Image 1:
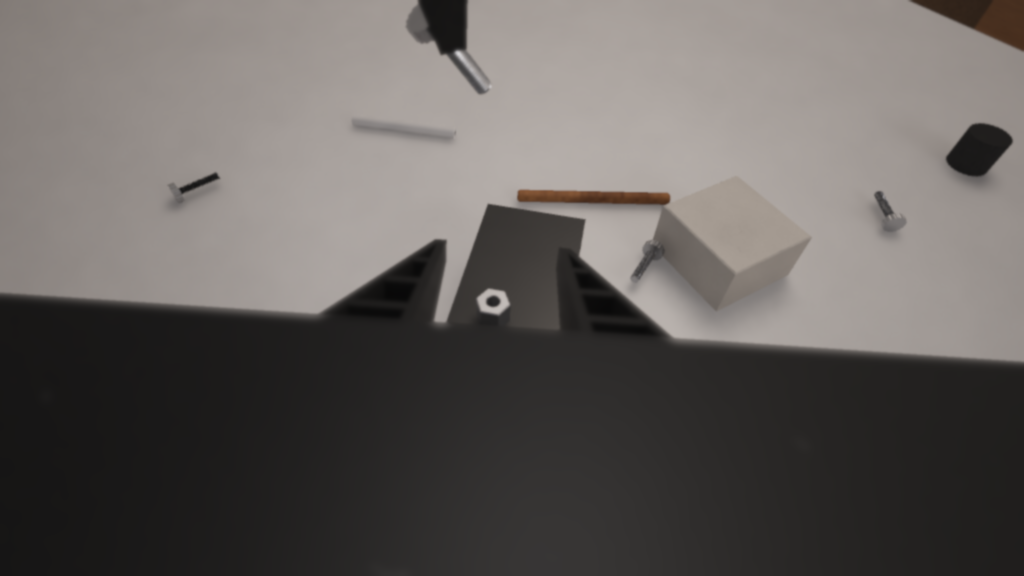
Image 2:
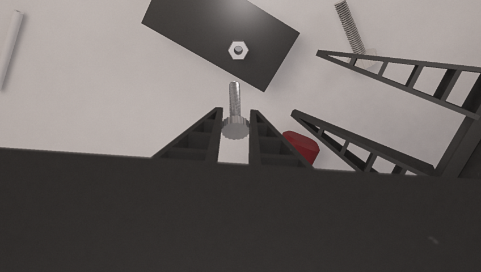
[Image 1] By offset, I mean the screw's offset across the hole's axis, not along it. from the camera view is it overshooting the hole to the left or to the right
to the left
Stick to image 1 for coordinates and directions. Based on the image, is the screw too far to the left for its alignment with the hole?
Yes
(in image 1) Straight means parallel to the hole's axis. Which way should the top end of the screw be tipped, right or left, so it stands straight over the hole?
It should be tipped right.
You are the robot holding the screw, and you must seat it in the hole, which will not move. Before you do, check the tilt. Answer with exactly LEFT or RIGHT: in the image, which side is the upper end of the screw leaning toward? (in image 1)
LEFT
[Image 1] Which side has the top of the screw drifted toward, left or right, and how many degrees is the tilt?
Left, 31°
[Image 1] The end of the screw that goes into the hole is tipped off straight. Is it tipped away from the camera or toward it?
away
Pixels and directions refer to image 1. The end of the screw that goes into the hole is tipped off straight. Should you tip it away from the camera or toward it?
toward
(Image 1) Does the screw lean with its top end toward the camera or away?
toward
